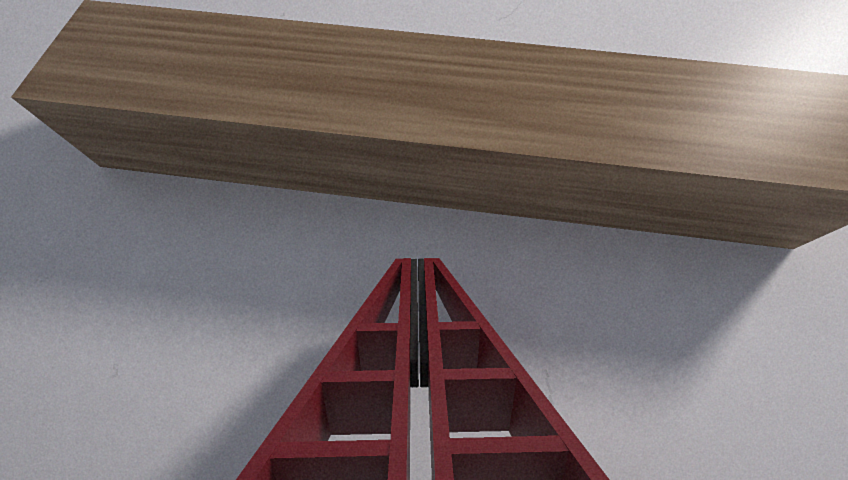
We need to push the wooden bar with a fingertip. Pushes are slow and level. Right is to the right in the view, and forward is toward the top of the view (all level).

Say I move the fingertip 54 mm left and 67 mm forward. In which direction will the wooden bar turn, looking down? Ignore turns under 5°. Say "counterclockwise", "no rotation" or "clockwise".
clockwise

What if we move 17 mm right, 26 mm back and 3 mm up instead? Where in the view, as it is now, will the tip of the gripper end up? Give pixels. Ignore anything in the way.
(495, 378)

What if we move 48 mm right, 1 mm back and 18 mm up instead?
(644, 243)

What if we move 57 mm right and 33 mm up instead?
(736, 207)

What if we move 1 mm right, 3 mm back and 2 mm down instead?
(420, 282)
